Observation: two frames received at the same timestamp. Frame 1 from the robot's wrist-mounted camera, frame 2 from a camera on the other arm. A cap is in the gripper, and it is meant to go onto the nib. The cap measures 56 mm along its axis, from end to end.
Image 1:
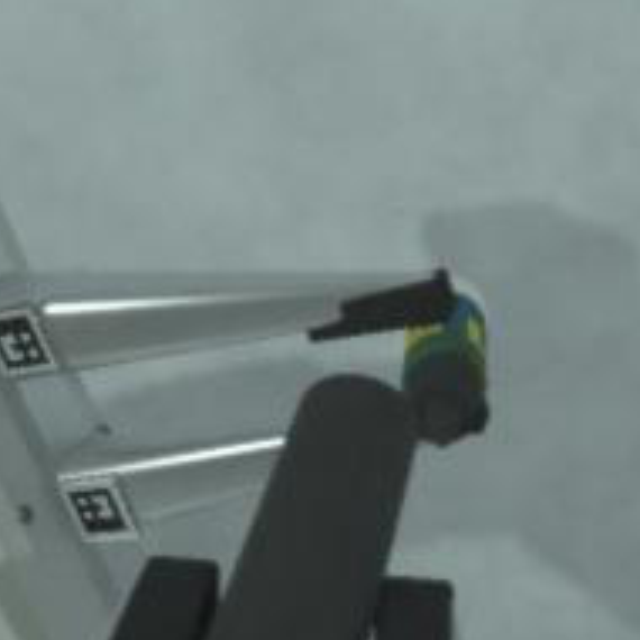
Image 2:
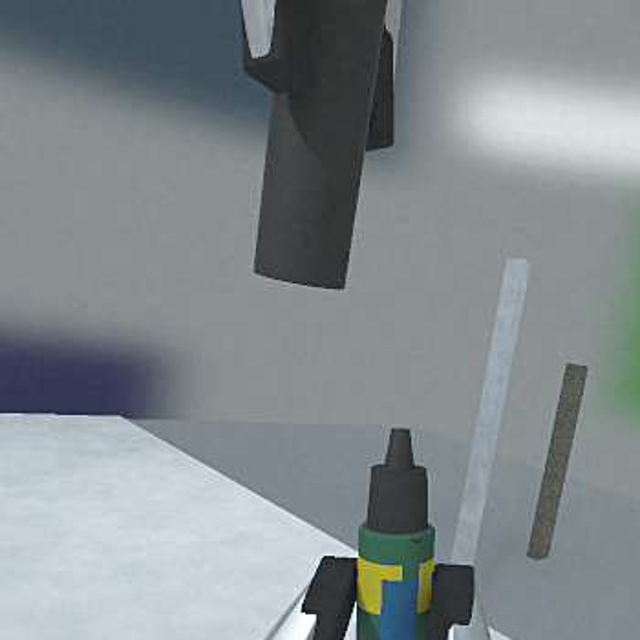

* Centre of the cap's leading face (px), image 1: (358, 422)
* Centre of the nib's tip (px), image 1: (441, 437)
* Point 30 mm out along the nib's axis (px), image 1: (436, 533)
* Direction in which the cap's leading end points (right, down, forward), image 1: [0.17, -0.57, 0.80]
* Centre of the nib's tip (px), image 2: (400, 428)
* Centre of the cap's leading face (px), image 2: (299, 280)
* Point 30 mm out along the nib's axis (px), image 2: (405, 286)
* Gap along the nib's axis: 30 mm
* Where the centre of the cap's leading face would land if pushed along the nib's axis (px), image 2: (297, 426)
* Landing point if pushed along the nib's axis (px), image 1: (374, 339)
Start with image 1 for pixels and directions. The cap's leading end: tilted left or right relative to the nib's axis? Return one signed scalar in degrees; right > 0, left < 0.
5
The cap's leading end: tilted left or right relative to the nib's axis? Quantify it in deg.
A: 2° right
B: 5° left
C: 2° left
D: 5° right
D
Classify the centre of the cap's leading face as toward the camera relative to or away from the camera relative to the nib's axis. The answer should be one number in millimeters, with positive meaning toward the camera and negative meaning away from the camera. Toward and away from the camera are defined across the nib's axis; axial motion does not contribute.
17
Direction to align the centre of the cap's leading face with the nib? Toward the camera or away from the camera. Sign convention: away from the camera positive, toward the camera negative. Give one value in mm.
17
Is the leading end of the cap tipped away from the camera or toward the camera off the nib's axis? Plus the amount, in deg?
Toward, 12°
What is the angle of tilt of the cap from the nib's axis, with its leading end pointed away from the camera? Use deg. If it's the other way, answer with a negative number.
-12
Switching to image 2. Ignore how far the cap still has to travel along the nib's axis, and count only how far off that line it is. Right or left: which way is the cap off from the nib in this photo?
It's off to the left.
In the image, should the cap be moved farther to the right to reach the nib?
Yes
